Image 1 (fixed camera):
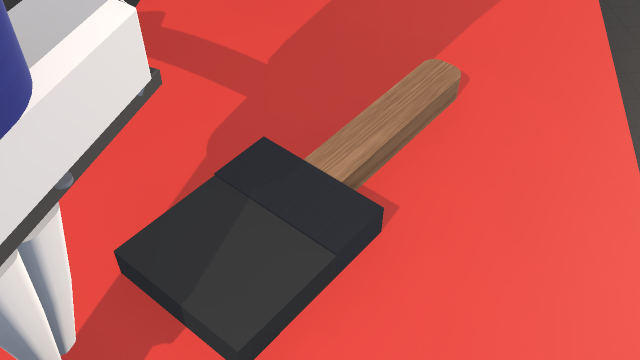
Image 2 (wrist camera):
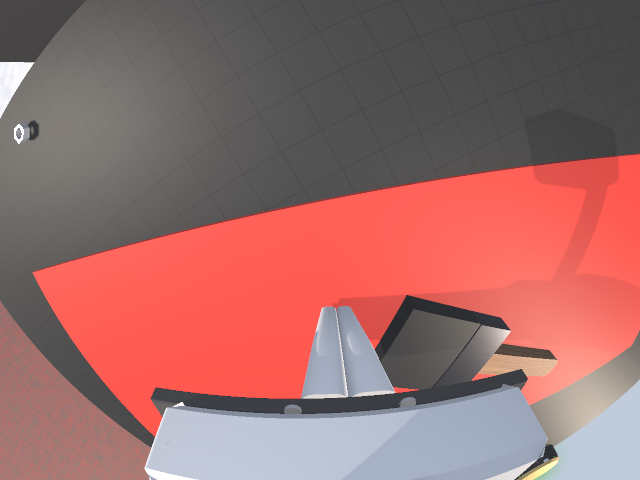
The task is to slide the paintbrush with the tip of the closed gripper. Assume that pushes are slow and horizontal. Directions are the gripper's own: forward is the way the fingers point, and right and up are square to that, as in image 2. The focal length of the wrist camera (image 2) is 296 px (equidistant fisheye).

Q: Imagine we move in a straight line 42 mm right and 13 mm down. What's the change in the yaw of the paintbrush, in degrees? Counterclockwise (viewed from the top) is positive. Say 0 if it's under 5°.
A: 0
